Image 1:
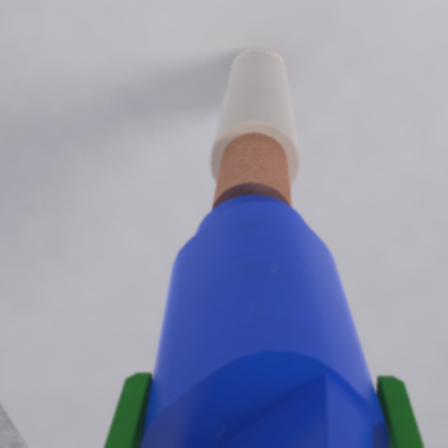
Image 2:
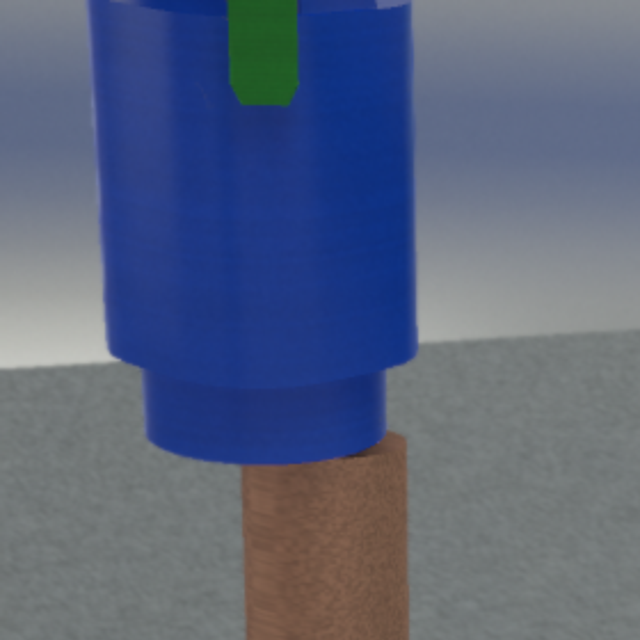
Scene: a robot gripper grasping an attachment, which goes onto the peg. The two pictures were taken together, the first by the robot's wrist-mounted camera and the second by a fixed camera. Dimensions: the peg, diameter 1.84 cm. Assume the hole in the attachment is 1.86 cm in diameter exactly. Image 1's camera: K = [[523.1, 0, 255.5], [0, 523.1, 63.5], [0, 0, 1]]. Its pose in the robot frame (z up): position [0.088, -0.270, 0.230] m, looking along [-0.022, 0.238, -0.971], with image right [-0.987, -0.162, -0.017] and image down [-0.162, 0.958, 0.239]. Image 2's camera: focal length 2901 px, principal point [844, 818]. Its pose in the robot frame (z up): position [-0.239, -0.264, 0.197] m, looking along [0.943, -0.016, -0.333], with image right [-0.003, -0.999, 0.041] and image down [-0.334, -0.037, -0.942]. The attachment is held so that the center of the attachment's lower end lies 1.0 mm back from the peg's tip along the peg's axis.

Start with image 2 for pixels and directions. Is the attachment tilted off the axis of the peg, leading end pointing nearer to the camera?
No

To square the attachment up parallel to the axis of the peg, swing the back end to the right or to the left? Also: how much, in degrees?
Right, 1°
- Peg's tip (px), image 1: [251, 220]
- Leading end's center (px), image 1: [252, 248]
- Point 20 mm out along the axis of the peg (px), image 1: [249, 278]
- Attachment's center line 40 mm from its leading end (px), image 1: [263, 406]
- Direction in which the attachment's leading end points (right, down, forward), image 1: [-0.05, -0.25, 0.97]
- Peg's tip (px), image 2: [323, 440]
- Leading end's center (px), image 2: [266, 432]
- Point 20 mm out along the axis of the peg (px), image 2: [320, 260]
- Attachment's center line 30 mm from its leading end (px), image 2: [256, 160]
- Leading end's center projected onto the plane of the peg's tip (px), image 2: [266, 440]
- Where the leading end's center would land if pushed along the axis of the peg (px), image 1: [252, 245]
